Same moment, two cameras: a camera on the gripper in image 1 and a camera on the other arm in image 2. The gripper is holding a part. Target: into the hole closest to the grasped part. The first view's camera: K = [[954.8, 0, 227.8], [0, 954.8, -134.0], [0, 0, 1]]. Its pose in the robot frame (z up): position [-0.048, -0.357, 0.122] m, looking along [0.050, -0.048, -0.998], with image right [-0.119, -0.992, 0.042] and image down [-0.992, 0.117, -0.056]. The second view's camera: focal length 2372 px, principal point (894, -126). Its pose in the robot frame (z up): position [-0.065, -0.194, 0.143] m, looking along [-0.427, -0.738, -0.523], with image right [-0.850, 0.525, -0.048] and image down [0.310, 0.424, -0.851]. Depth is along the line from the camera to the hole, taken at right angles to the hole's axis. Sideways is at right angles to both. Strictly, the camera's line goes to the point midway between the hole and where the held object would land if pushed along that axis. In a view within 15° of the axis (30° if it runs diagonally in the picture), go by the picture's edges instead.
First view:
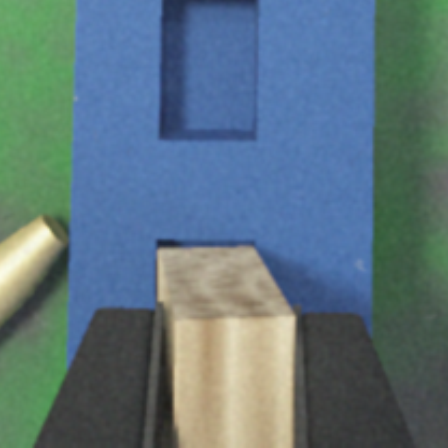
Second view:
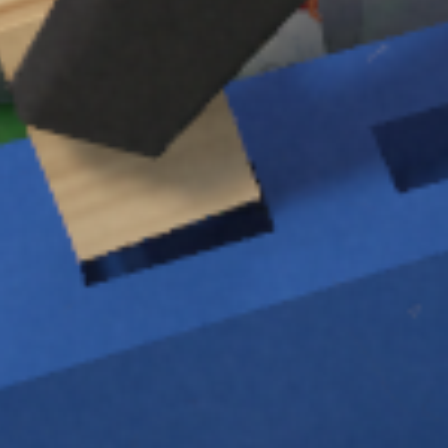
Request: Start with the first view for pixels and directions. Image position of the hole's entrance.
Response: (204, 314)

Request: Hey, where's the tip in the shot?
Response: (204, 321)

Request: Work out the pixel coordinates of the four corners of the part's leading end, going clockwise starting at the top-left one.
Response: (158, 248), (252, 245), (251, 396), (155, 400)

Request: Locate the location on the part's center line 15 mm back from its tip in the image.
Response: (224, 382)

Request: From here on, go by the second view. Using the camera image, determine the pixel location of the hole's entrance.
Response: (171, 221)

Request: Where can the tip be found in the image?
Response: (164, 202)

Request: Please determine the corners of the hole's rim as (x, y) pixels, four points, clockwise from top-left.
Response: (68, 212), (251, 160), (275, 230), (84, 287)

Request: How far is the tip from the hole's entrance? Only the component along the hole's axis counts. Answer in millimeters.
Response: 2.0 mm

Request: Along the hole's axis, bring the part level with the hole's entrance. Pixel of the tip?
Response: (169, 222)

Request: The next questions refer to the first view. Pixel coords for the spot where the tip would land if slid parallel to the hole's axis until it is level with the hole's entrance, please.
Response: (204, 313)

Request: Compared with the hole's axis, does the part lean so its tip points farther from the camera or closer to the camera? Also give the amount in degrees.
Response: 4° farther

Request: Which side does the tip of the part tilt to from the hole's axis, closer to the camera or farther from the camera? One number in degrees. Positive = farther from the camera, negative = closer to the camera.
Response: +4

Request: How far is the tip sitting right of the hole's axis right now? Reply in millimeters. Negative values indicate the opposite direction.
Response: 0.0

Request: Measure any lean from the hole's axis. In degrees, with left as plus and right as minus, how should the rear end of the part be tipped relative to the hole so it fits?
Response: +6°
